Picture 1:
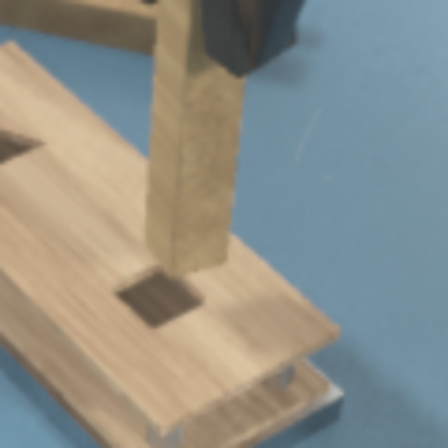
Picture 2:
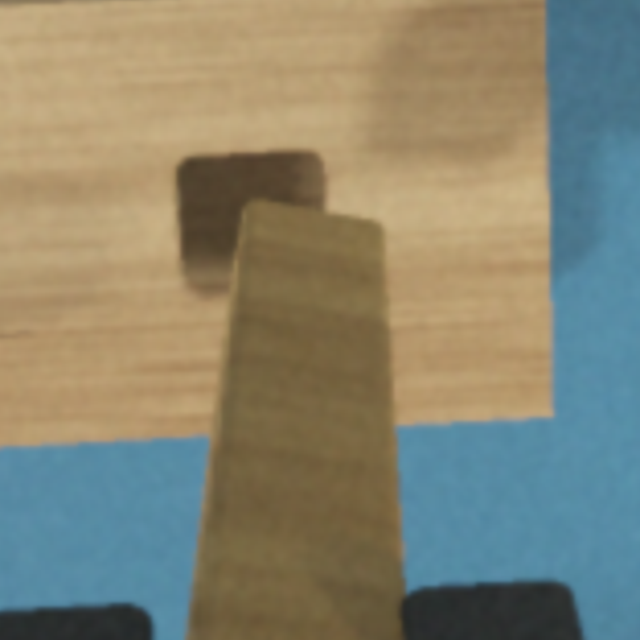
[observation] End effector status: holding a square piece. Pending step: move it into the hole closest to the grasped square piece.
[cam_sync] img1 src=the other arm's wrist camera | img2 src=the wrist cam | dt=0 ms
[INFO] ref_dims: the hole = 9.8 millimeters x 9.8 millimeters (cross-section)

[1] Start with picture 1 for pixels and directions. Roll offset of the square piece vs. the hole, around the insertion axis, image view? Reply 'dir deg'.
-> cw 12.1

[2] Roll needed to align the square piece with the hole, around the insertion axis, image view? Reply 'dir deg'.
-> ccw 12.1

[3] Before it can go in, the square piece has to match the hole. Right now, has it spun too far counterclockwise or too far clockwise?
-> clockwise

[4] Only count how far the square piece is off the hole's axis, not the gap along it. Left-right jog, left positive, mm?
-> 2.9 mm

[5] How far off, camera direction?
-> 1.4 mm too close to the camera.

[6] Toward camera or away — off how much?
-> 1.4 mm toward the camera.

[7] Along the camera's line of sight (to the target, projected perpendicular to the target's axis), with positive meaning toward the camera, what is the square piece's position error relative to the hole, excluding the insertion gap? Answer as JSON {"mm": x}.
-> {"mm": 1.4}

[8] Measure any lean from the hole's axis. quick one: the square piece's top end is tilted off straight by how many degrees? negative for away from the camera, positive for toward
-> -4.6°

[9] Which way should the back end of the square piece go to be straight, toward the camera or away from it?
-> Toward the camera, by 4.6°.
